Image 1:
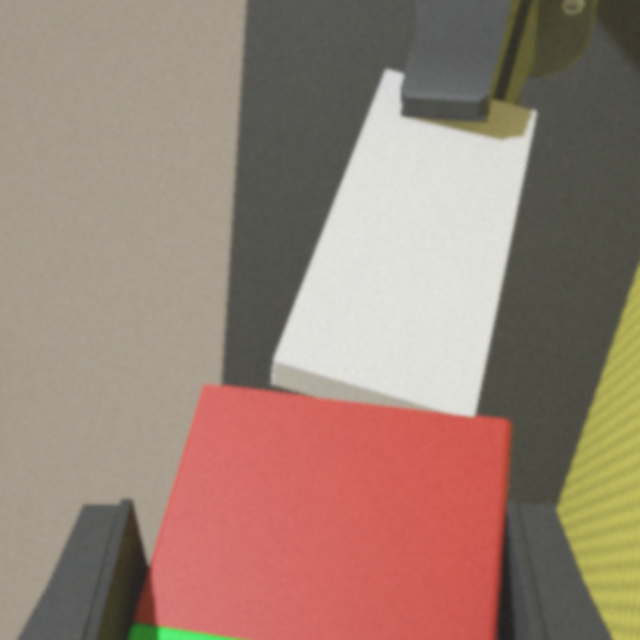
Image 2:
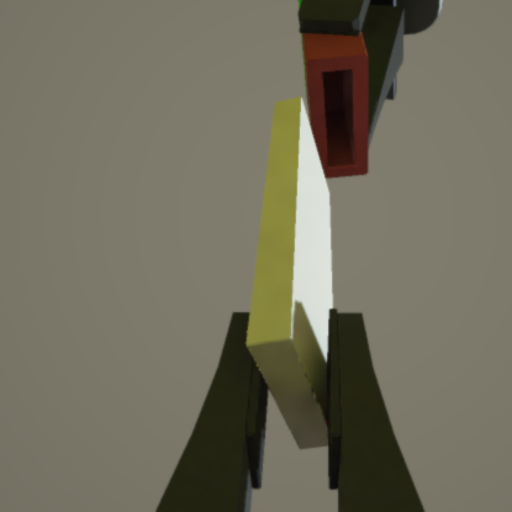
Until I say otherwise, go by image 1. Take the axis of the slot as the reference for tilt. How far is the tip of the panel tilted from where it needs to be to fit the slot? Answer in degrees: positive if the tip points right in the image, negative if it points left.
-5°
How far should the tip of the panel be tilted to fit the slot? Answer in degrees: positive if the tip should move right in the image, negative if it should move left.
+5°
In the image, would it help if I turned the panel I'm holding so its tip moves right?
Yes
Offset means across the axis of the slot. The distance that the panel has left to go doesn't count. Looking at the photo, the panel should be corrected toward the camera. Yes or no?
Yes
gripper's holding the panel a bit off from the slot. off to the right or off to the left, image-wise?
to the right
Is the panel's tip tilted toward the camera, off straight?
Yes.
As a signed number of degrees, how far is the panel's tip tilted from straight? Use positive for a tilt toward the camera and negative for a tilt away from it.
+3°
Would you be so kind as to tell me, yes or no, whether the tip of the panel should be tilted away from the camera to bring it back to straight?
Yes
